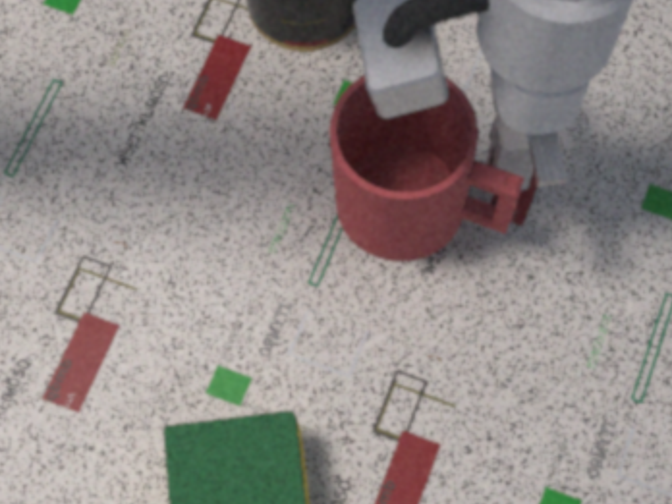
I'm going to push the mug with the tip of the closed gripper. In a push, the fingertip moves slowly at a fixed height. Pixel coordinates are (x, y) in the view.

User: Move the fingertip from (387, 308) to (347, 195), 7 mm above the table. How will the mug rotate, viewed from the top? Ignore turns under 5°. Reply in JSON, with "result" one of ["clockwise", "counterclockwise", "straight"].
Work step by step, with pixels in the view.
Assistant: In the view, it goes mostly up.
The center of mass is at (411, 178). Projected to the push's height, it's at (410, 200).
The push's line passes left of the center of mass.
Pushing up, left of the center of mass, turns it clockwise.
Answer: {"result": "clockwise"}
